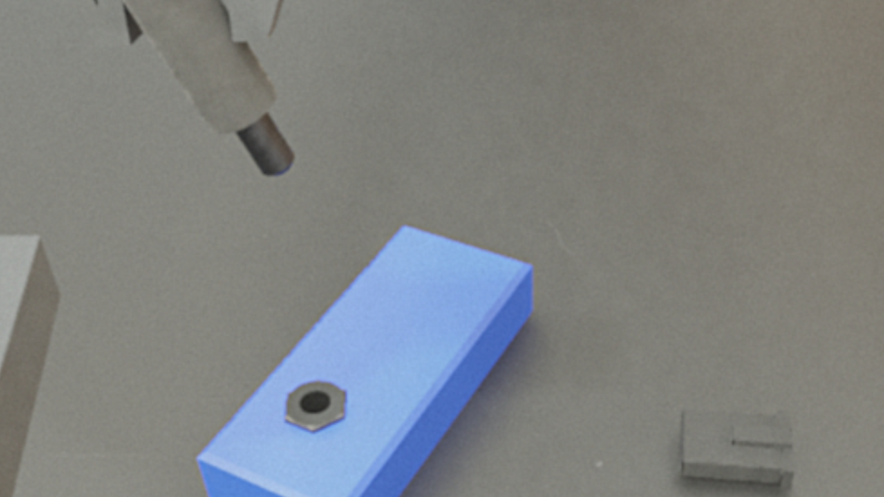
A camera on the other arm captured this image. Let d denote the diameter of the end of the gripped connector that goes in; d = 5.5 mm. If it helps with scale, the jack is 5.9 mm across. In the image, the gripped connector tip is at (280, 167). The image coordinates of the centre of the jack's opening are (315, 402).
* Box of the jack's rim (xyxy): [299, 390, 331, 414]
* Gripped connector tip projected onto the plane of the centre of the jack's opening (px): (330, 430)
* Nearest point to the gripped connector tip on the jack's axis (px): (263, 141)
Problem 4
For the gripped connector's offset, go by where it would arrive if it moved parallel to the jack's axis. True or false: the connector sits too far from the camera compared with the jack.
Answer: False
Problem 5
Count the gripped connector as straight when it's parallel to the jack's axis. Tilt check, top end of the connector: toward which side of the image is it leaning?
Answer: Left
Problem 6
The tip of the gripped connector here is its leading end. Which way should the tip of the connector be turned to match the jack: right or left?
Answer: Left
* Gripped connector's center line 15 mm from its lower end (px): (228, 86)
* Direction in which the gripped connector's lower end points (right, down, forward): [0.41, 0.68, 0.61]
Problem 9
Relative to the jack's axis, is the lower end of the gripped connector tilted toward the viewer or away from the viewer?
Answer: Toward
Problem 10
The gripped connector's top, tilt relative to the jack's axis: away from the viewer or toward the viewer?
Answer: Away
